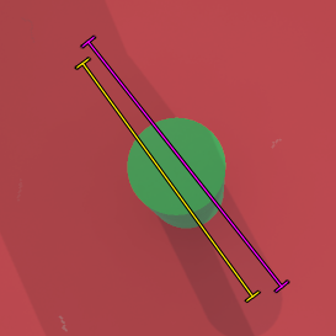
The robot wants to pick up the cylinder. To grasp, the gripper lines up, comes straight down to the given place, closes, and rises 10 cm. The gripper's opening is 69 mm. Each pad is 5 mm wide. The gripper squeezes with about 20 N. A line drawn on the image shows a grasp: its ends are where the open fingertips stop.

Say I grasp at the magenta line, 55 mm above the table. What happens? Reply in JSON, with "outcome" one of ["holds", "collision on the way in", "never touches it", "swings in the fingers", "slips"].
{"outcome": "never touches it"}
